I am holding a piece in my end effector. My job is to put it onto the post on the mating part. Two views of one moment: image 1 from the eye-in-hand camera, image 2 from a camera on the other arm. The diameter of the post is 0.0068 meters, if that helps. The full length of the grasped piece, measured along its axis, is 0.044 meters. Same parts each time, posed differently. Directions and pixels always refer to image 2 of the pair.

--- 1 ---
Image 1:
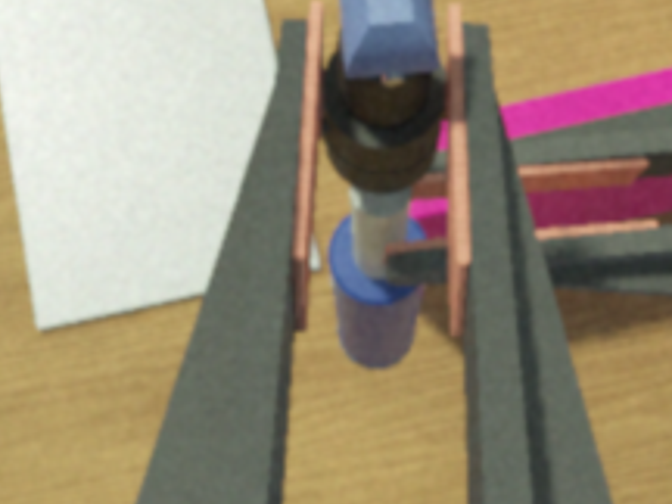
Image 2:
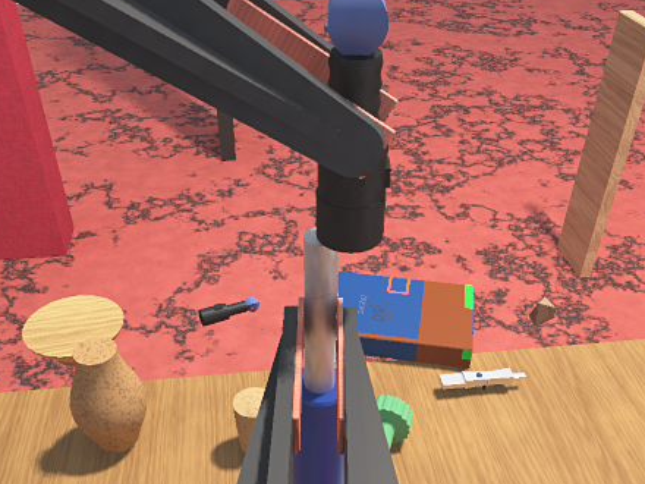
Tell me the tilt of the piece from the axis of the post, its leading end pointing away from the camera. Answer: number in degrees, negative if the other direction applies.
0

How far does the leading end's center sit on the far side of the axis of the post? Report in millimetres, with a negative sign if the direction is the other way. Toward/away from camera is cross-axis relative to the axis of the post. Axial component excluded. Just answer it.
0
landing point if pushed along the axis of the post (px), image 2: (349,238)
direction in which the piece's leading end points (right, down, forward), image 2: [-0.01, 0.77, 0.64]

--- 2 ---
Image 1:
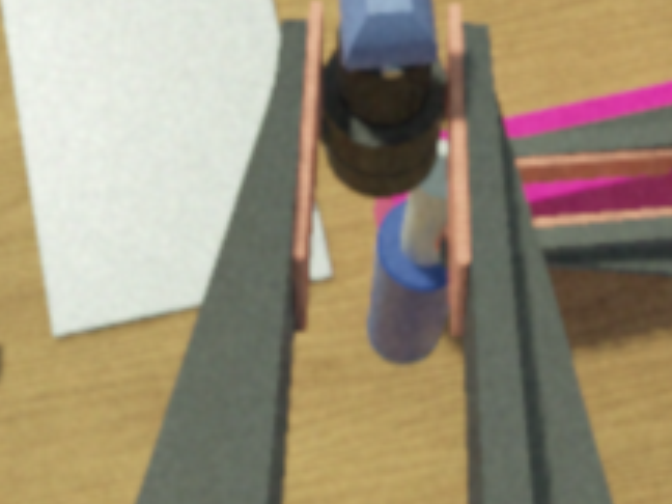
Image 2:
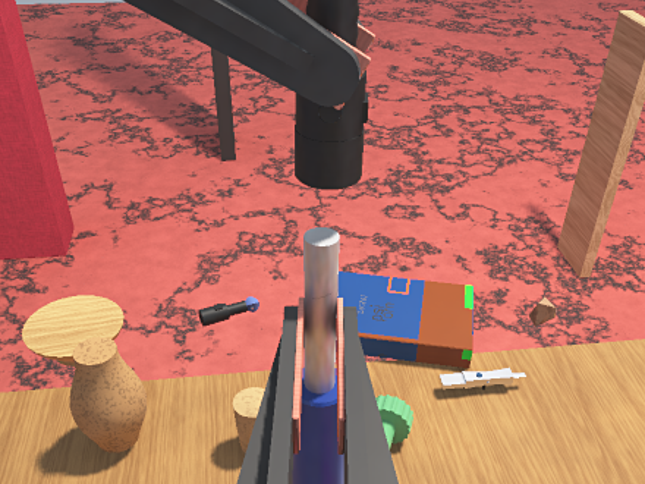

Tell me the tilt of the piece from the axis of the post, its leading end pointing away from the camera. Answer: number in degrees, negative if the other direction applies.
-1

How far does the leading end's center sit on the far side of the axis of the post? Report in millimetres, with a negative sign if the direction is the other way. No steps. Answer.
+7
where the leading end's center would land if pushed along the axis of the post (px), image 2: (327,217)
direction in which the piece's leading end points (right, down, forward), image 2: [-0.03, 0.78, 0.62]

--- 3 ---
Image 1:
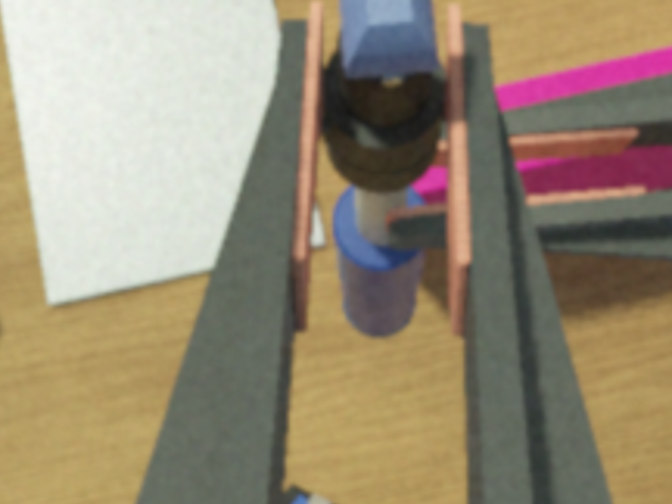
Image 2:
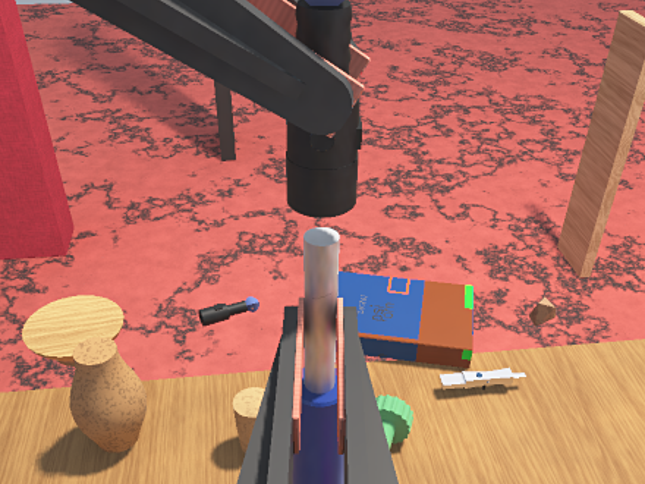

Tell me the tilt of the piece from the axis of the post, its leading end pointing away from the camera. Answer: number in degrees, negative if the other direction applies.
0

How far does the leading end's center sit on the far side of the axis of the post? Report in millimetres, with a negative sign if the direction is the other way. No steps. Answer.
0
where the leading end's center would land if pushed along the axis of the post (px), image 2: (321,236)
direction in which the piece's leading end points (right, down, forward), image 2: [-0.02, 0.77, 0.64]

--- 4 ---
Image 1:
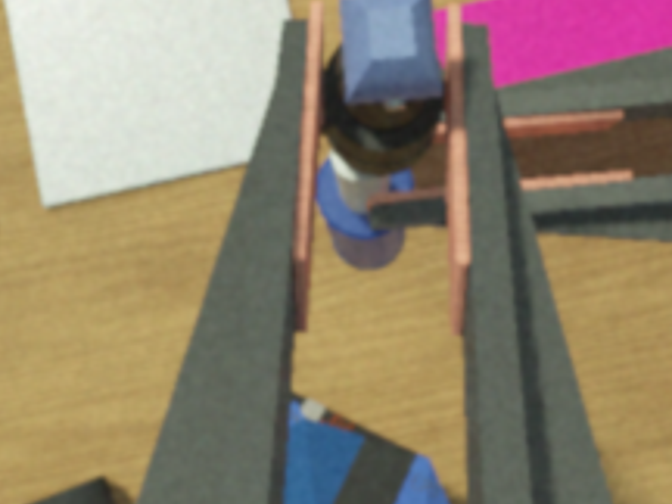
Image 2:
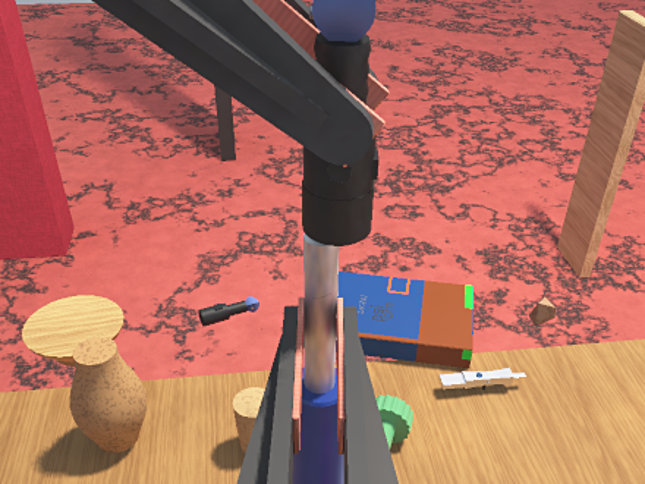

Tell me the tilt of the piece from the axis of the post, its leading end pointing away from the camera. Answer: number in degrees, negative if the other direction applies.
+1

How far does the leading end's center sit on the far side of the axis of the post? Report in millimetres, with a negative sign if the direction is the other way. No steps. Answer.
-2
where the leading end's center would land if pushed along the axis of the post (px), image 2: (336,243)
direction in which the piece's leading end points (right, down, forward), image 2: [-0.02, 0.76, 0.65]

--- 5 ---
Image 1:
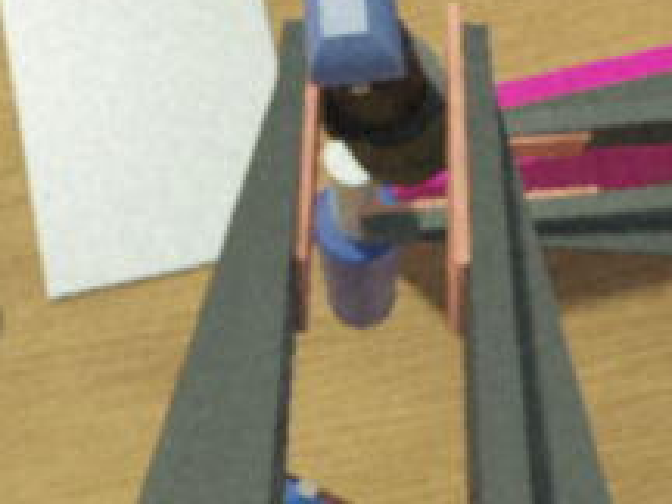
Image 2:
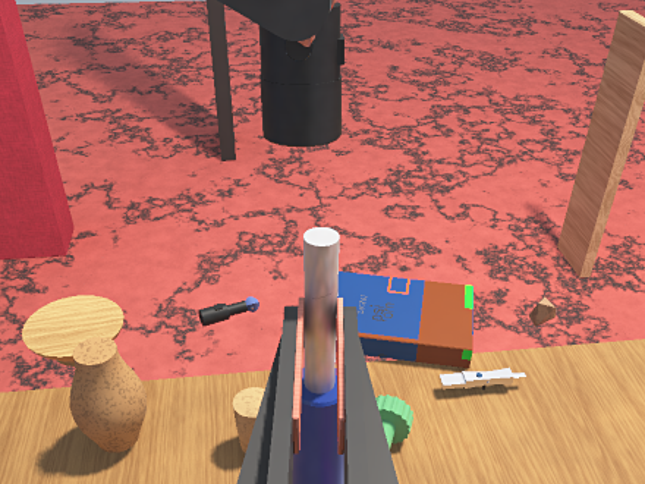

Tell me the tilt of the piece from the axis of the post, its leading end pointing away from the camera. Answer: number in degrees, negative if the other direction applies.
-8

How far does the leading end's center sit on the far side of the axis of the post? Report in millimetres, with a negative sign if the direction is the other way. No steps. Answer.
-6
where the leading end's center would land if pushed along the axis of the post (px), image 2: (302,252)
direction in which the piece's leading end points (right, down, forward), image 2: [0.00, 0.85, 0.53]

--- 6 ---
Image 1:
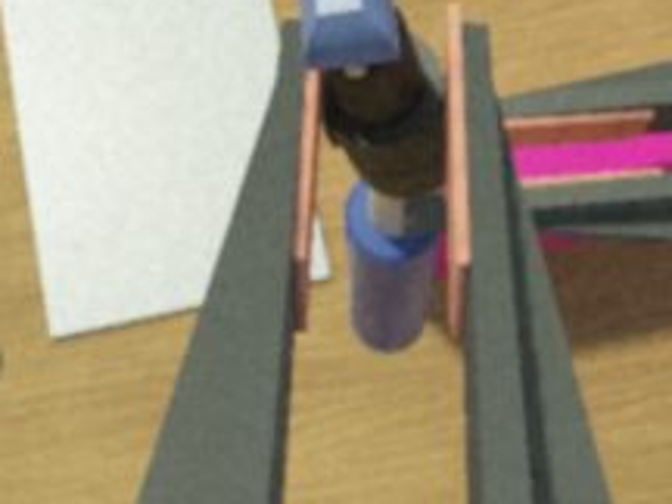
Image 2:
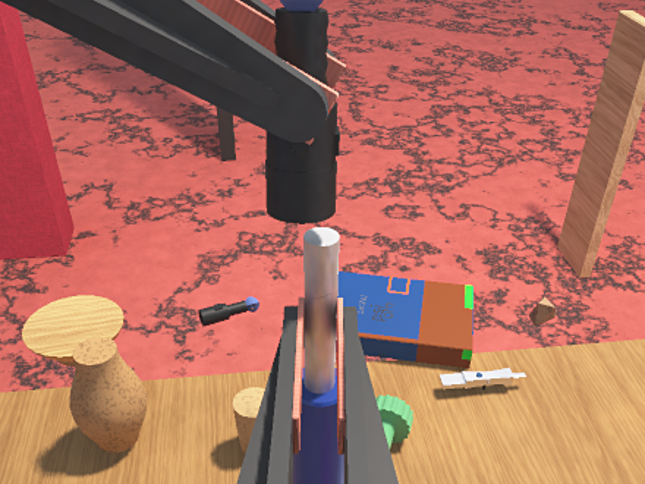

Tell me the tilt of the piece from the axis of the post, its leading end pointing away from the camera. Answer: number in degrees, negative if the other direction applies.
-9

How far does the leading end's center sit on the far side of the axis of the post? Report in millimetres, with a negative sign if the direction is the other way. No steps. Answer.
0
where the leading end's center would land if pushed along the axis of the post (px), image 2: (301,237)
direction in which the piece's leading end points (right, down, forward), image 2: [-0.02, 0.86, 0.51]
